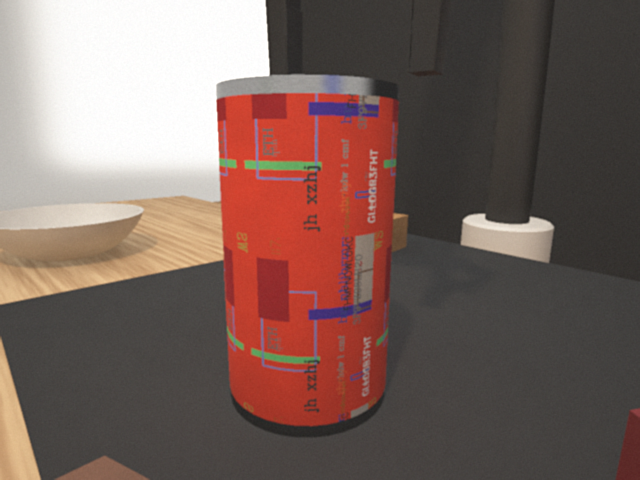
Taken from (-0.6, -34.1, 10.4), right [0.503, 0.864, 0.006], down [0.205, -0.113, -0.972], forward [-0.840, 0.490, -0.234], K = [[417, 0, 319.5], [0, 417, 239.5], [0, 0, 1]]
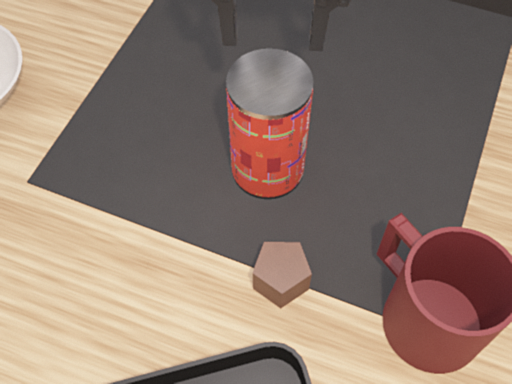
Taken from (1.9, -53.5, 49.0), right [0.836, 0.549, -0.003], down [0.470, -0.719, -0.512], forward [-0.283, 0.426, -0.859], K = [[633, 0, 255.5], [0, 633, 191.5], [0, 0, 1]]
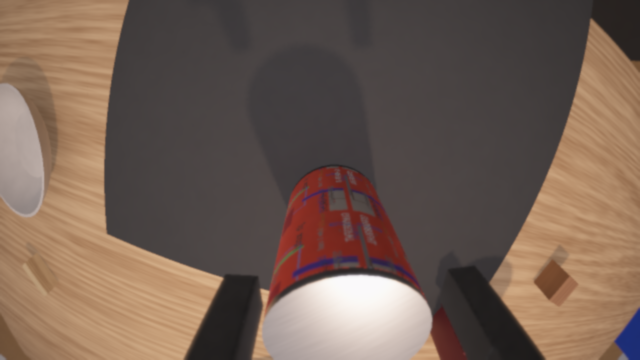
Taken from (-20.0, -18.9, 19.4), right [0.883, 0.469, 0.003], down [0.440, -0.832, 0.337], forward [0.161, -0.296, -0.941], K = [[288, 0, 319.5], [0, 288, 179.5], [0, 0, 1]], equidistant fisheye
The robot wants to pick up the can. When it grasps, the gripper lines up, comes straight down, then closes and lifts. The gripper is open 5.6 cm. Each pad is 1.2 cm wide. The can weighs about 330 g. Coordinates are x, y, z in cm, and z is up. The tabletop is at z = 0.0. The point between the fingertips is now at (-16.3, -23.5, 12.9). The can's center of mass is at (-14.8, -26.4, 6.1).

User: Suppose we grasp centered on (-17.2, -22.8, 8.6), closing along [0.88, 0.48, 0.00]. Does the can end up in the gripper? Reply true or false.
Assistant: false
